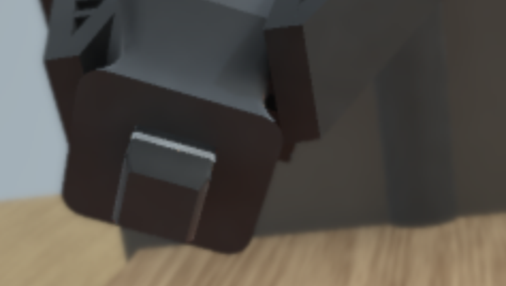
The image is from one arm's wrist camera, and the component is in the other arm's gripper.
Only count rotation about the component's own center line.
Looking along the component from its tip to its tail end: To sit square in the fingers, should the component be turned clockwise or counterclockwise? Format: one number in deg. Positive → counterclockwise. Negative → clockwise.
26
